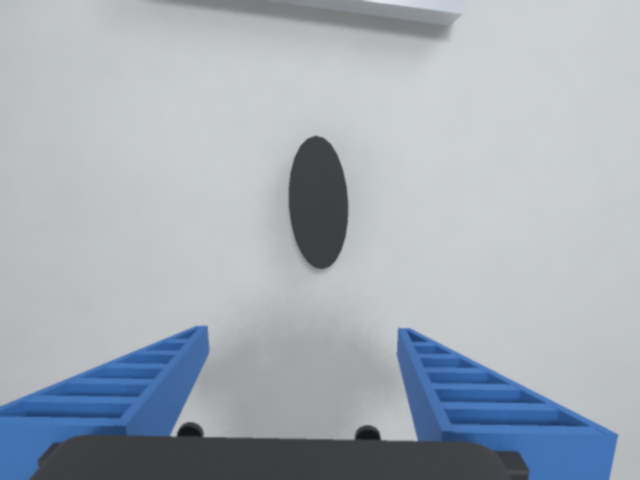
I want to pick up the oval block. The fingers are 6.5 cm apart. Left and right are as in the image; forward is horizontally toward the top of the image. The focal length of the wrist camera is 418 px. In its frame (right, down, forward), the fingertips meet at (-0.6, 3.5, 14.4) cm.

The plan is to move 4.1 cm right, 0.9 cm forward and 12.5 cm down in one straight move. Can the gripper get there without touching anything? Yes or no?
No
